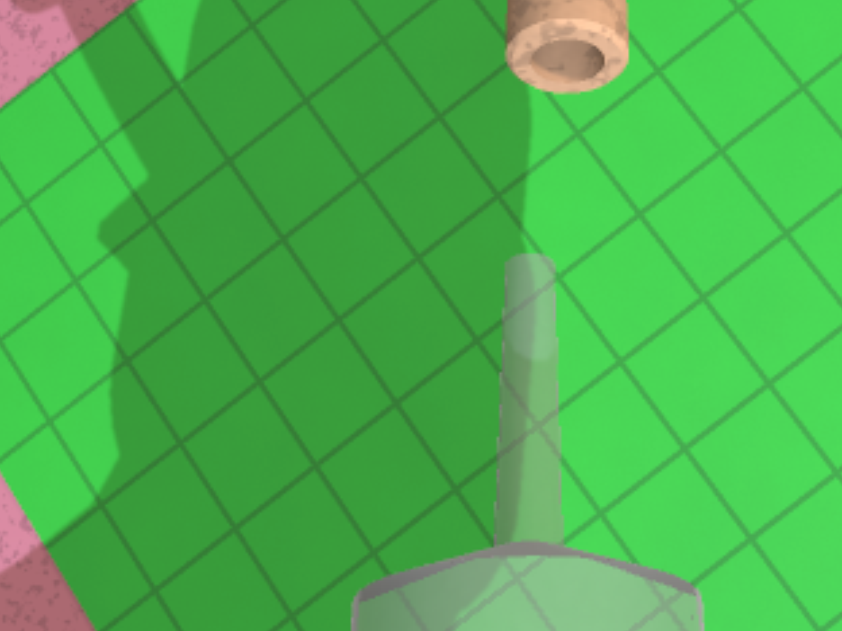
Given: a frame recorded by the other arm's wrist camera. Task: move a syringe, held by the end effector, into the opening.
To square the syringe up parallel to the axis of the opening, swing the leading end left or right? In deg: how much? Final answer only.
0°
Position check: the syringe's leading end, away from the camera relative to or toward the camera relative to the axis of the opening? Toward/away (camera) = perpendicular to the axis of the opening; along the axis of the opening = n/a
away
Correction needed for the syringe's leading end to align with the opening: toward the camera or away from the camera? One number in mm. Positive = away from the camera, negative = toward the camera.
-8.4
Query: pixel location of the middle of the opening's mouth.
(567, 61)
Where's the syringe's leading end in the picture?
(530, 264)
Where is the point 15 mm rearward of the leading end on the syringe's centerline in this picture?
(528, 494)
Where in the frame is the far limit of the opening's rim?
(567, 83)
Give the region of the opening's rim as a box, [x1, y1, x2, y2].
[530, 39, 604, 82]
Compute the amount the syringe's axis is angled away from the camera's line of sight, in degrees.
62
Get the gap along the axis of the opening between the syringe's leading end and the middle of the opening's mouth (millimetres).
10.2
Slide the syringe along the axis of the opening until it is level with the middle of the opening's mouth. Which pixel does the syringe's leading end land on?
(530, 133)
